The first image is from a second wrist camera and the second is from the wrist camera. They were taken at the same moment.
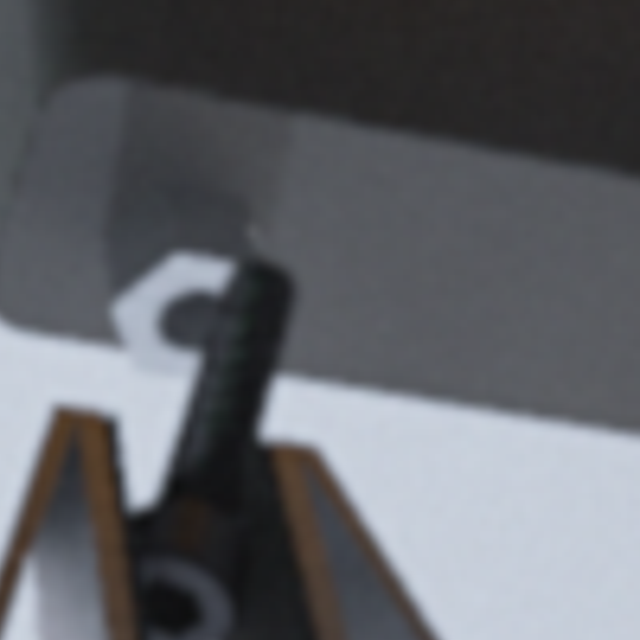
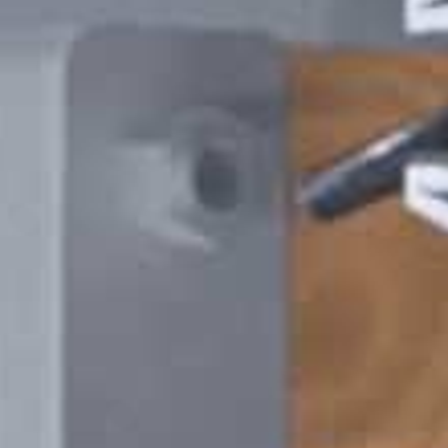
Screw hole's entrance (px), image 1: (196, 321)
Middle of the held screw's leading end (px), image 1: (261, 288)
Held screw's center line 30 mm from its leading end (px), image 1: (189, 532)
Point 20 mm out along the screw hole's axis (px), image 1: (226, 488)
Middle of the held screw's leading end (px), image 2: (319, 196)
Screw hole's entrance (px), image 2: (222, 178)
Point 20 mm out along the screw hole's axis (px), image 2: (338, 187)
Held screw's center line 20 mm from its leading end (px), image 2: (437, 142)
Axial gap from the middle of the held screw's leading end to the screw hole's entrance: 5.4 mm
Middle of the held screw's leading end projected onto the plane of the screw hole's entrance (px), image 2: (289, 193)
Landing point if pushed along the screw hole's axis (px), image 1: (252, 246)
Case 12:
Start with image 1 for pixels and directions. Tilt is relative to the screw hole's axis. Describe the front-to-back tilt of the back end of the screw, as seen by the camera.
Leaning toward the camera
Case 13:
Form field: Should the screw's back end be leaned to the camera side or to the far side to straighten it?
The back end should be leaned 7.6° to the far side.
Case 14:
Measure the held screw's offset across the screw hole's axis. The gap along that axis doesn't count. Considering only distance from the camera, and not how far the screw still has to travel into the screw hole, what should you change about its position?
Move it farther from the camera
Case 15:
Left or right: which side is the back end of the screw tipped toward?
Left
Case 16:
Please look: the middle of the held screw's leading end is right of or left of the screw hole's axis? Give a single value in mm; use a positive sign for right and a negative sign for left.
+5.6
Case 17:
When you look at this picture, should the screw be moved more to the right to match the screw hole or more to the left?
left
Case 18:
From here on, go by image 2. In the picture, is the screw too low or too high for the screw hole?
It's too low in the picture.
